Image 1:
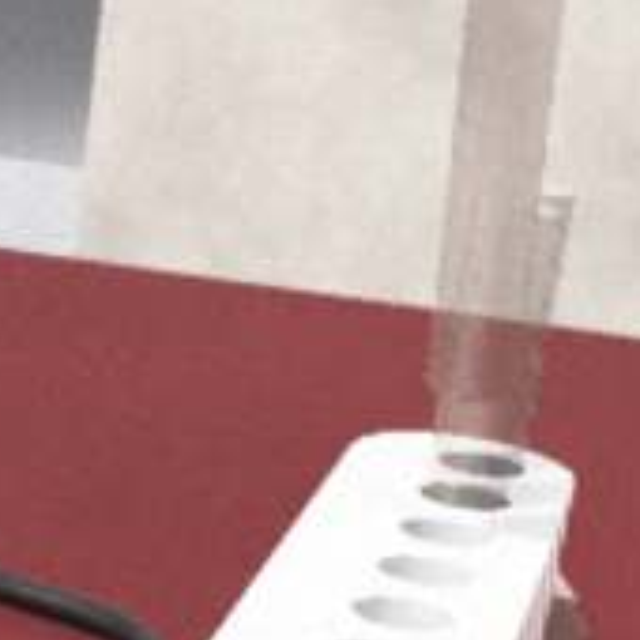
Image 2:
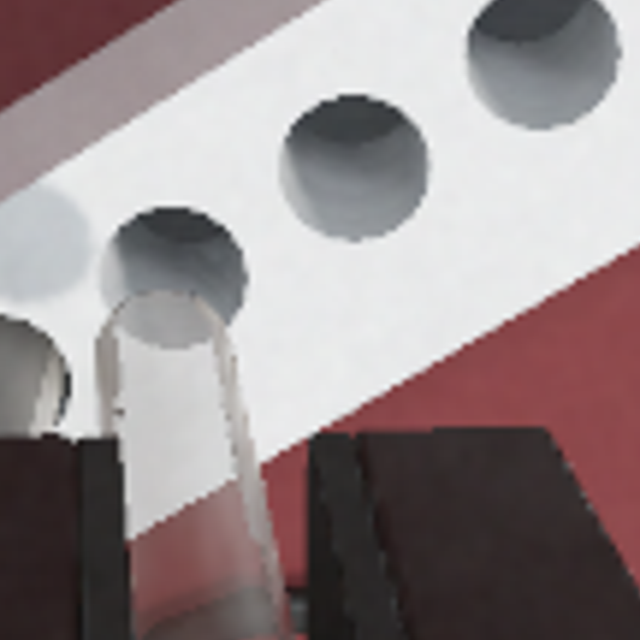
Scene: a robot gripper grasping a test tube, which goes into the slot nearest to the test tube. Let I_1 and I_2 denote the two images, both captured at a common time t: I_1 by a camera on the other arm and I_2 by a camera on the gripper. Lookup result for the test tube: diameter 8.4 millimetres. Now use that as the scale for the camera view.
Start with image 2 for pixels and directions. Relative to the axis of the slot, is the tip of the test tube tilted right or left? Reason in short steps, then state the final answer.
Tip at [162, 350]
30 mm back along its center line: [191, 546]
If it were straight, that would be at [132, 542]
The difference has a component of 59.4 px right
At about 19.57 px/mm, that's 59.4 / 19.57 = 3.0 mm
Its tail end leans asin(3.0 / 30) = 6° that way, so its tip points left
Final answer: Left
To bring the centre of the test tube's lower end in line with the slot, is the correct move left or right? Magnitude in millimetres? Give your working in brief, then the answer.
Tip at [162, 350], slot at [172, 278]
Gap along the axis ≈ 14.0 mm
Pushed straight in, it lands at [173, 279]
Its miss has a component of 1.2 px right
Scale that way ≈ 15.46 px/mm
Offset = 1.2 / 15.46 = 0.1 mm
Final answer: Left, 0.1 mm
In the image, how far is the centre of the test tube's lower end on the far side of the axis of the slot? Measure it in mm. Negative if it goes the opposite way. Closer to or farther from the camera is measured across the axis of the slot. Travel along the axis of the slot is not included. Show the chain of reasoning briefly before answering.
Image 2: tip at [162, 350], slot at [172, 278]
Image 1: tip at [470, 390], slot at [445, 532]
Let g be the gap along the axis, d the offset away from image 2's camera, and s the offset to the right in image 2
s ≈ 0.1 mm
In image 2 it looks 4.4 mm out along the axis: 0.31 g + 0.95 d = 4.4
In image 1 it looks 13.5 mm out along the axis: 0.96 g + 0.2 d - 0.19 s = 13.5
Solving: g = 14.1 mm, d = 0.0 mm
Final answer: 0.0
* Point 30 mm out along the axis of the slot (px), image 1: [504, 220]
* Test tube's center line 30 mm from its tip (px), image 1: [508, 63]
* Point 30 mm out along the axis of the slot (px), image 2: [146, 443]
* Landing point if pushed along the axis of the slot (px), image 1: [444, 532]
